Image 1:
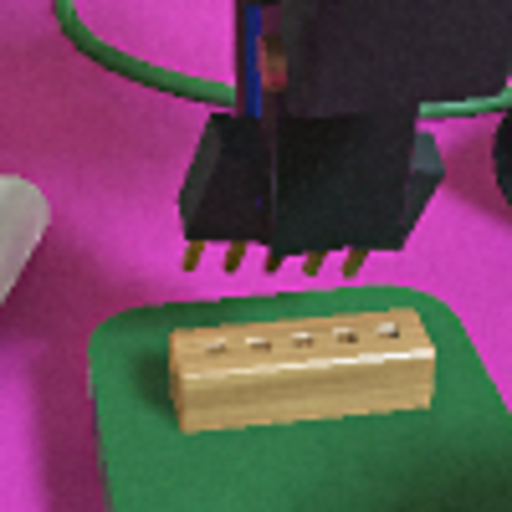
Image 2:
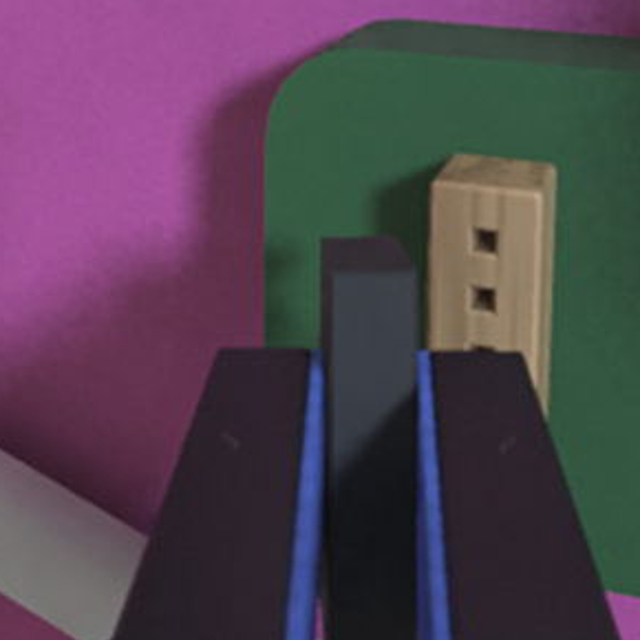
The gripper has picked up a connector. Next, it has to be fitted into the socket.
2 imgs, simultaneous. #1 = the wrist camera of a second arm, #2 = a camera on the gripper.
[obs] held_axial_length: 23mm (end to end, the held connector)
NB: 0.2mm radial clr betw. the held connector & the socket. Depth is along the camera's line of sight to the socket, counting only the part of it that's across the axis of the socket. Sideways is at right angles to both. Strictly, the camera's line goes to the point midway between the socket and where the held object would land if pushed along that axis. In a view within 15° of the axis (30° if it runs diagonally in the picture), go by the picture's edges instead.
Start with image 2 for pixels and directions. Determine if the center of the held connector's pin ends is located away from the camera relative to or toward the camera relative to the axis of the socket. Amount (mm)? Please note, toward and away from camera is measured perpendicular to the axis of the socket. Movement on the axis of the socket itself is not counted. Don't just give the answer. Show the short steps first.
Image 2: leading end at [351, 381], socket at [479, 358]
Image 1: leading end at [269, 269], socket at [302, 340]
Let g be the gap along the axis, d the offset away from image 2's camera, and s the offset to the right in image 2
s ≈ -8.3 mm
In image 2 it looks 6.5 mm out along the axis: 0.47 g + 0.88 d + 0.07 s = 6.5
In image 1 it looks 8.3 mm out along the axis: 0.83 g + 0.12 d - 0.55 s = 8.3
Solving: g = 3.6 mm, d = 6.1 mm
So: away, 6.1 mm
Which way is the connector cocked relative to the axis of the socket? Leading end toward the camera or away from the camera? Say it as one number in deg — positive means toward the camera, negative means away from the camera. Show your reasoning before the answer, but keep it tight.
Leading end at [351, 381]
20 mm back along its center line: [370, 460]
If it were straight, that would be at [265, 513]
The difference has a component of 87.1 px toward the camera
At about 12.75 px/mm, that's 87.1 / 12.75 = 6.8 mm
Its tail end leans asin(6.8 / 20) = 20° that way, so its leading end points away from the camera
So: -20
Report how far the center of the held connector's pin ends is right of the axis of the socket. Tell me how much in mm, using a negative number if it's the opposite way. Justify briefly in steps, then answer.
Leading end at [351, 381], socket at [479, 358]
Gap along the axis ≈ 3.6 mm
Pushed straight in, it lands at [363, 362]
Its miss has a component of 99.8 px left
Scale that way ≈ 11.97 px/mm
Offset = 99.8 / 11.97 = 8.3 mm
So: -8.3
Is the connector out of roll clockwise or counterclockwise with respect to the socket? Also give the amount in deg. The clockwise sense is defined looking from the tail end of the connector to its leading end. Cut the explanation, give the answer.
counterclockwise, 2 degrees
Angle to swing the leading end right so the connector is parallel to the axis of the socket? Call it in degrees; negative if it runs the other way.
13
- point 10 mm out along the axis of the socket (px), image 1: [305, 266]
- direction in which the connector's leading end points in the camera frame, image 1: [-0.31, 0.57, 0.76]
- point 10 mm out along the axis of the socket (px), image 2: [453, 416]
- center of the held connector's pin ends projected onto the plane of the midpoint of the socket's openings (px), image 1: [268, 294]
